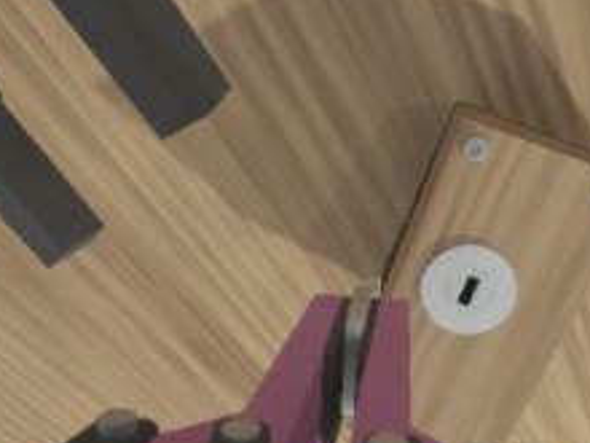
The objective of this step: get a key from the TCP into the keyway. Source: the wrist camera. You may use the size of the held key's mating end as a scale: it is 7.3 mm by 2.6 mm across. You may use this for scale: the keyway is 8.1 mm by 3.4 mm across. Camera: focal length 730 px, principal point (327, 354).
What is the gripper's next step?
Swing the key's tail end 2.2 deg away from the camera, pivoting on its tip. Turn it 17.0 deg clockwise, as seen from its tail end. Shift the key 23.9 mm right and 2.9 mm away from the camera. Then slide it straight in.
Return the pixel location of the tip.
(374, 287)
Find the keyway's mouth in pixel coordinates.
(468, 291)
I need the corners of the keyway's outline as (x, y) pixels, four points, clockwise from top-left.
(468, 274), (480, 279), (468, 306), (456, 302)
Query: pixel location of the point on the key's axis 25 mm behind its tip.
(366, 320)
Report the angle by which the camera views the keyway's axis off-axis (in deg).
19.9
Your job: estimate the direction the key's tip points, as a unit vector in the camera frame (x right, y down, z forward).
[0.13, -0.38, 0.92]
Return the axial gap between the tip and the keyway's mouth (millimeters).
6.3
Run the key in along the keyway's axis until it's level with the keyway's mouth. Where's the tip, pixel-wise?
(376, 279)
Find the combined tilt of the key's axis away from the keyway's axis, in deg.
2.3
